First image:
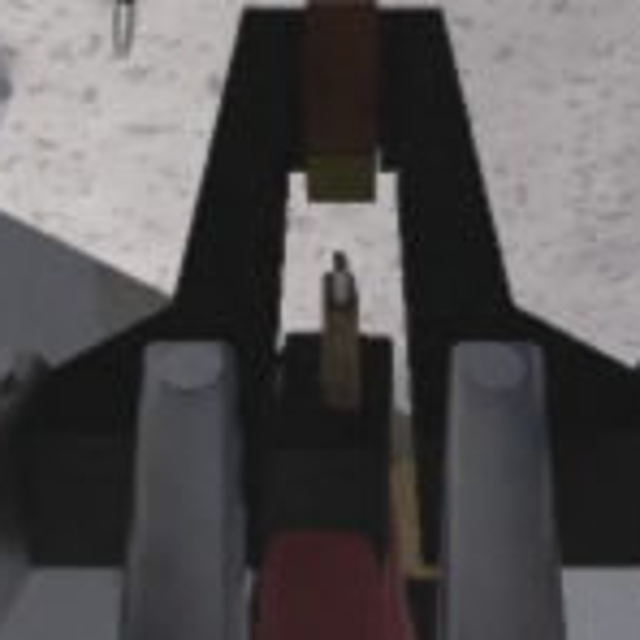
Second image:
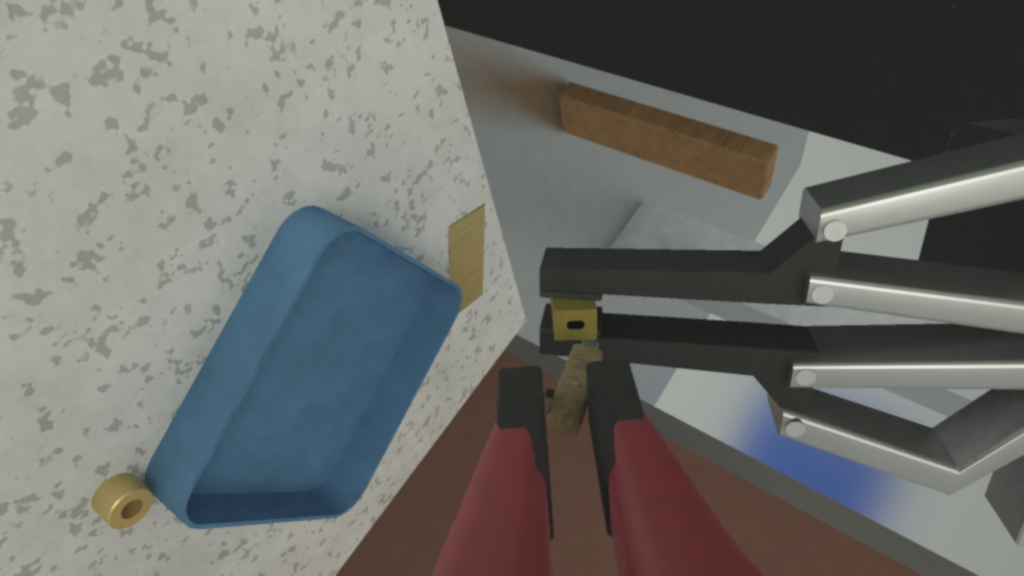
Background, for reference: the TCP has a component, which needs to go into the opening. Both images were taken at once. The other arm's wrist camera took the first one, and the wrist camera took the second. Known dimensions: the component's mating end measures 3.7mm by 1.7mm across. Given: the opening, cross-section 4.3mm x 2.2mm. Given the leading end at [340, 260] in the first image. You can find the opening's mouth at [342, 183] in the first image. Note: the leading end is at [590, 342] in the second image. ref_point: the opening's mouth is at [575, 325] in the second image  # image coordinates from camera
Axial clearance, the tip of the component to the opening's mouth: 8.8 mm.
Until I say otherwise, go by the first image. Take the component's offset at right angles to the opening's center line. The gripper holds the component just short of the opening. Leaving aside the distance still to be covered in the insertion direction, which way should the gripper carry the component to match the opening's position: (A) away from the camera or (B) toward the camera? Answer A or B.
A
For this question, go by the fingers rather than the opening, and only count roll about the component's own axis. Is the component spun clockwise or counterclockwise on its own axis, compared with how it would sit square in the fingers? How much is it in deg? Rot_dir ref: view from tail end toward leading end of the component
Clockwise, 12°
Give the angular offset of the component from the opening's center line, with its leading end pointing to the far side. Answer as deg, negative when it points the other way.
-16
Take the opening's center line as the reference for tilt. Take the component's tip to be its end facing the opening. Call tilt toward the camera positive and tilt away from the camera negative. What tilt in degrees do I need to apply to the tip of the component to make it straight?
-16°
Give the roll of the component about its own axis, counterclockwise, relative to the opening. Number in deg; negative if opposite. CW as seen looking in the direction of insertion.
-9
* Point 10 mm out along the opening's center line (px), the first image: [341, 258]
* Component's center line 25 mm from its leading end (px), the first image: [341, 399]
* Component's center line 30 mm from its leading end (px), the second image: [563, 421]
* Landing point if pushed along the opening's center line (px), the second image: [587, 324]
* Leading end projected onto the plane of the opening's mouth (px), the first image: [340, 194]
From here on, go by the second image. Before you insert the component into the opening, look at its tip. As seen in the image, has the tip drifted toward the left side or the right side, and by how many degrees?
The right side, 15 degrees
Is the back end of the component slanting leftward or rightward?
It slants leftward.
